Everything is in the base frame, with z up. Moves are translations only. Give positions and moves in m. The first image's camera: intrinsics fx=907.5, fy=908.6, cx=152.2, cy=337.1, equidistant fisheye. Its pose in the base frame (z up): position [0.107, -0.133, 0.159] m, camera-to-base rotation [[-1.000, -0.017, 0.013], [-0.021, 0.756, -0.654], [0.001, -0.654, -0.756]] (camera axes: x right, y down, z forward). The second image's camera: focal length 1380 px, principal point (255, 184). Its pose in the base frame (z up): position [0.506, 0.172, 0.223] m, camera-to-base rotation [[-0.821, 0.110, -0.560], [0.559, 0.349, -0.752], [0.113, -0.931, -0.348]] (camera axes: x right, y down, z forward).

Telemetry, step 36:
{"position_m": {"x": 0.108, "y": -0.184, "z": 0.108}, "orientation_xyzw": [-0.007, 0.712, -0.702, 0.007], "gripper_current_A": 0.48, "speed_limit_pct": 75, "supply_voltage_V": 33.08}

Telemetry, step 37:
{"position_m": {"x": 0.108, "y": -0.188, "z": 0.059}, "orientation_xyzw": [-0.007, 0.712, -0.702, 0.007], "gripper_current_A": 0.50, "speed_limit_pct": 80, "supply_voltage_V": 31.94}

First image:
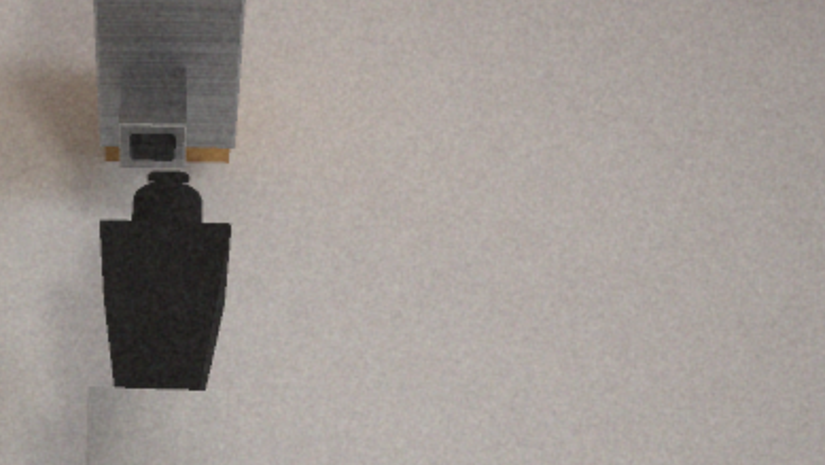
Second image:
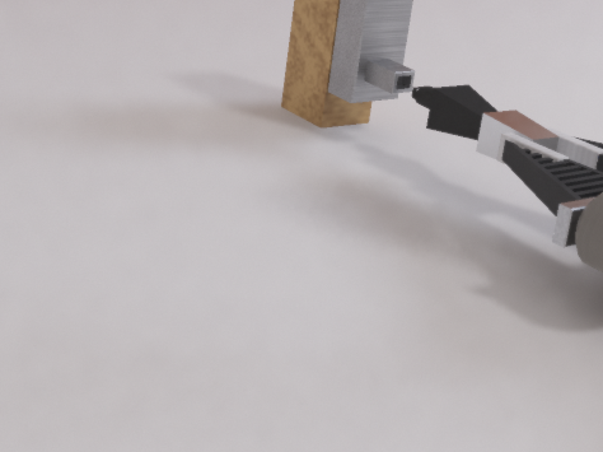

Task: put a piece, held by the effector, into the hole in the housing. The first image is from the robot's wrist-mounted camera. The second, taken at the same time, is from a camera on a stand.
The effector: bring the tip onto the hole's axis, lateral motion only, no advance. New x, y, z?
{"x": 0.111, "y": -0.188, "z": 0.061}
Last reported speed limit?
80%
